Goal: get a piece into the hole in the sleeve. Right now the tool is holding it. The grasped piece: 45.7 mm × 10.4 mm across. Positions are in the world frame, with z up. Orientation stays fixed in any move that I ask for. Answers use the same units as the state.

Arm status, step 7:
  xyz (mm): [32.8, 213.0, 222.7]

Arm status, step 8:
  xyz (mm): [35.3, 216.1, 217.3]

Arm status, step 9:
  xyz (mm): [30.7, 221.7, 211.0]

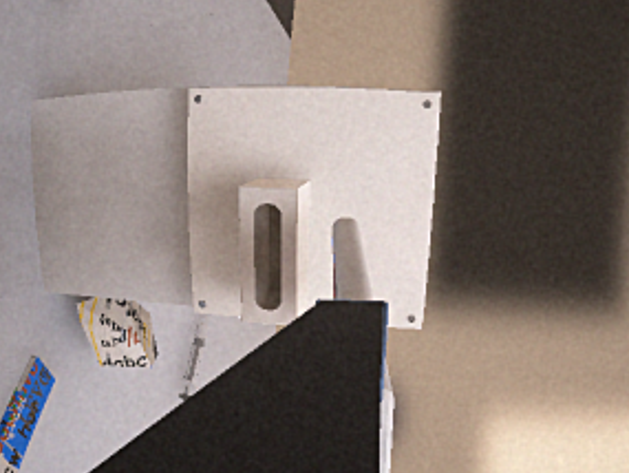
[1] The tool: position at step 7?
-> [32.8, 213.0, 222.7]
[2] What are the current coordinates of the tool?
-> [30.7, 221.7, 211.0]
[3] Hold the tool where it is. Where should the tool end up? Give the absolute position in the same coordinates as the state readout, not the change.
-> [30.7, 221.7, 211.0]
